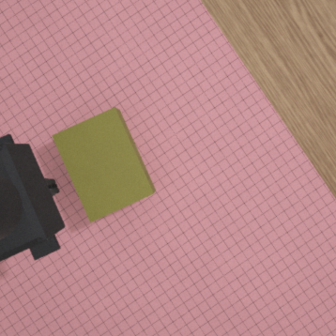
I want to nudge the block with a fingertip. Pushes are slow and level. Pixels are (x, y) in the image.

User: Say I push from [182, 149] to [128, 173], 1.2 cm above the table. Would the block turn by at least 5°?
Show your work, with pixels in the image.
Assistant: In the image, it goes mostly left.
The center of mass is at [105, 163].
The push's line passes below the center of mass.
Pushing left, below the center of mass, turns it clockwise.
Answer: Yes
